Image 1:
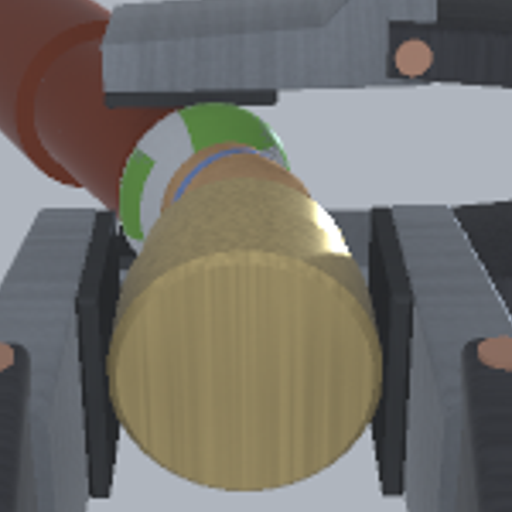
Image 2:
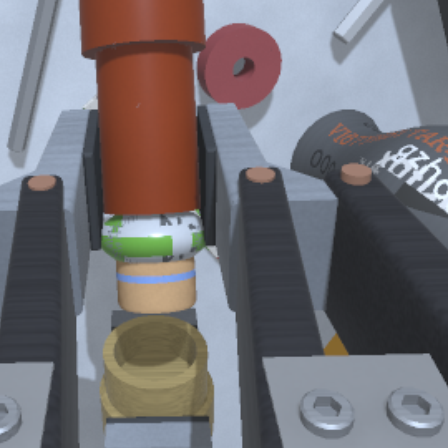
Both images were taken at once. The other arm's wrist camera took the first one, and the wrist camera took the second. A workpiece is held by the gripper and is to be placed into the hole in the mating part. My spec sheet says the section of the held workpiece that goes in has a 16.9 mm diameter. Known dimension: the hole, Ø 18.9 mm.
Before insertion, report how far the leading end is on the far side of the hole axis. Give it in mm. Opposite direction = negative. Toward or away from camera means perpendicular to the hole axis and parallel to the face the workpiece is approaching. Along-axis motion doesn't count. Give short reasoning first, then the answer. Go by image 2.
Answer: Image 2: leading end at (157, 304), hole at (155, 349)
Image 1: leading end at (257, 234), hole at (243, 277)
Let g be the gap along the axis, d the offset away from image 2's camera, and s the offset to the right in image 2
s ≈ 0.9 mm
In image 2 it looks 9.3 mm out along the axis: 0.74 g + 0.68 d = 9.3
In image 1 it looks 1.7 mm across the axis (right is positive): -1.0 d = 1.7
Solving: g = 14.1 mm, d = -1.7 mm
Answer: -1.7

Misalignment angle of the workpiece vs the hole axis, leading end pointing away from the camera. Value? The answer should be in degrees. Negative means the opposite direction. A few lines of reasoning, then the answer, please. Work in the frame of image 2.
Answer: If it were straight, the workpiece would be seen about 51° from end-on
It's seen about 77° from end-on
Its back end leans 77 - 51 = 26° further from the camera, so its leading end points nearer to the camera
Answer: -26

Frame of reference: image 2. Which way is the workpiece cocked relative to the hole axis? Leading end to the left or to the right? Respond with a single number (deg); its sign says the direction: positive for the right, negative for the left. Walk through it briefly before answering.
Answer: Leading end at (157, 304)
50 mm back along its center line: (144, 72)
If it were straight, that would be at (149, 84)
The difference has a component of 4.4 px to the left
At about 5.06 px/mm, that's 4.4 / 5.06 = 0.9 mm
Its back end leans asin(0.9 / 50) = 1° that way, so its leading end points to the right
Answer: 1

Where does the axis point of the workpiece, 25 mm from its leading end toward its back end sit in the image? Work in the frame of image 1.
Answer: (175, 168)

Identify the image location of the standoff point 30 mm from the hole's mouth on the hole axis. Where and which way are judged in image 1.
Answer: (243, 181)

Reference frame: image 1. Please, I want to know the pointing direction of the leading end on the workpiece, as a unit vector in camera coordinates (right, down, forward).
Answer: [0.42, 0.43, -0.80]

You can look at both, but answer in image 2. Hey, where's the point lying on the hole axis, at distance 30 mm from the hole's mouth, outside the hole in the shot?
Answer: (150, 238)

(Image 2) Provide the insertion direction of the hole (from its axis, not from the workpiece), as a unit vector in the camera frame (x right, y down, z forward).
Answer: [0.06, 0.89, 0.45]

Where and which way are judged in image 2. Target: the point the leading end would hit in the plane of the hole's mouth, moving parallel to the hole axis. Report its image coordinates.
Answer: (159, 354)

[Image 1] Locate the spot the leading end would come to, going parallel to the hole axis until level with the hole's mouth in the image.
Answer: (259, 284)
